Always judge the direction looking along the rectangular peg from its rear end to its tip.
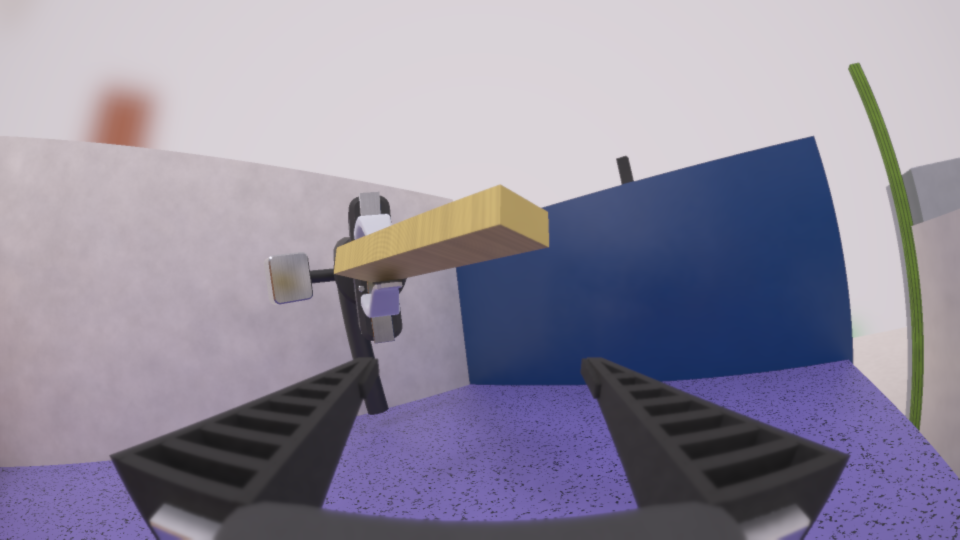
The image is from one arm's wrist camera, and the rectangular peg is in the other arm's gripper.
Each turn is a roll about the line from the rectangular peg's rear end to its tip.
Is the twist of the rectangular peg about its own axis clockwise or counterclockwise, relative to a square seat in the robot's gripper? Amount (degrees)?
16° counterclockwise

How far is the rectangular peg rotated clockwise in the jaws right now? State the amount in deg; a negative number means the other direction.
-16

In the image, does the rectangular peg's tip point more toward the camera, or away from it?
toward
